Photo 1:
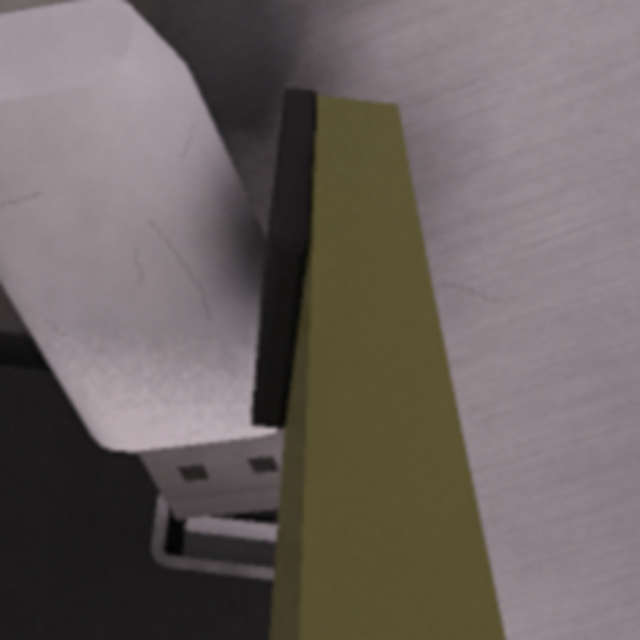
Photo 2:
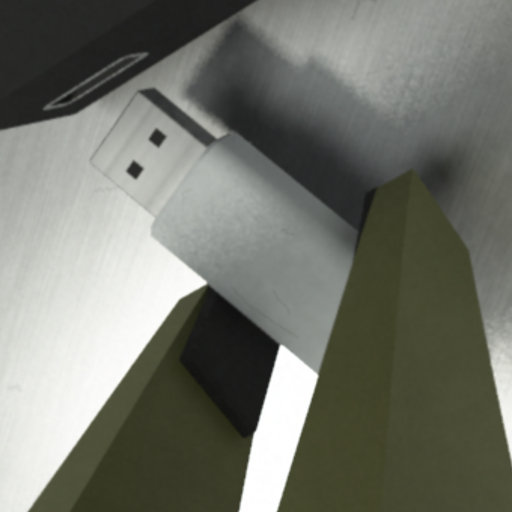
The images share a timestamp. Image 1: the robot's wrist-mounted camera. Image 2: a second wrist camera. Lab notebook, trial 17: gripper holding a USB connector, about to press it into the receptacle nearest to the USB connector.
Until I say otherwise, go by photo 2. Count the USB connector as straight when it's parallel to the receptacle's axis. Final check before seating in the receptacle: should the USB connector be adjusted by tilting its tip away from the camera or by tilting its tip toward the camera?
It should be adjusted by tilting its tip 11° toward the camera.

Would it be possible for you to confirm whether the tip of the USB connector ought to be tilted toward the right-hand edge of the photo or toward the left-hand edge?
It ought to be tilted toward the right-hand edge.

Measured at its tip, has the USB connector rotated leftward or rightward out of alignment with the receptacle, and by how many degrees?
Leftward, 20°
